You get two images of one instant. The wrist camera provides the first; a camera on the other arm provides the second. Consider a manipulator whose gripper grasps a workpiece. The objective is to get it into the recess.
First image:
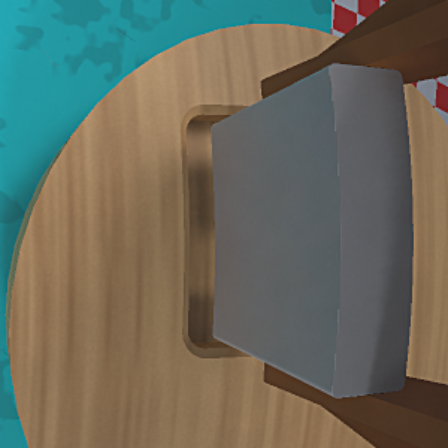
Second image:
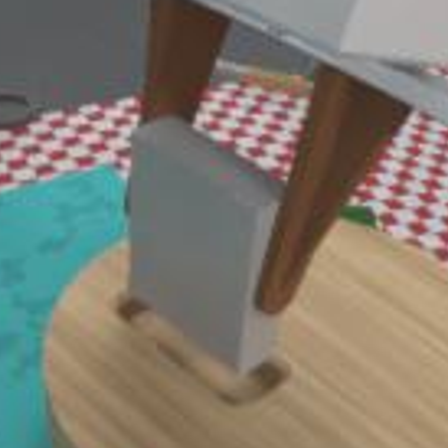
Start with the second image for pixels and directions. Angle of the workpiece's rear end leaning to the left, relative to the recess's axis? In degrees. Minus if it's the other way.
0

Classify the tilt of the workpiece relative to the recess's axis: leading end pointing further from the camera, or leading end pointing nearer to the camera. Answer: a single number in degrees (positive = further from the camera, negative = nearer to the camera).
0
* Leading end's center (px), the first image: (243, 231)
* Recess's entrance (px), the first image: (233, 231)
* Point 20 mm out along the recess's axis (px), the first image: (270, 231)
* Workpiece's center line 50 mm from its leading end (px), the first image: (367, 230)
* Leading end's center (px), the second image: (199, 321)
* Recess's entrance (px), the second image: (197, 336)
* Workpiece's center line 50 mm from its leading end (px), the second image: (211, 169)
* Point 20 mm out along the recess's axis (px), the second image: (202, 281)
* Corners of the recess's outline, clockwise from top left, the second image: (109, 303), (164, 276), (291, 371), (235, 405)
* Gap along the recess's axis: 5.7 mm
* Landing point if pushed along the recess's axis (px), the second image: (197, 336)
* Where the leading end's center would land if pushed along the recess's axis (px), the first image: (233, 231)
